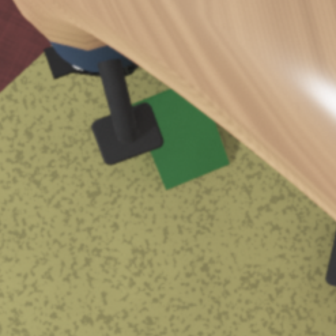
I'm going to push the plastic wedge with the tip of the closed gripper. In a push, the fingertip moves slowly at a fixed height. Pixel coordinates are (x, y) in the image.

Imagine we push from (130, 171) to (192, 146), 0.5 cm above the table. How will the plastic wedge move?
It slides, and turns counterclockwise by about 40° (seen from above).
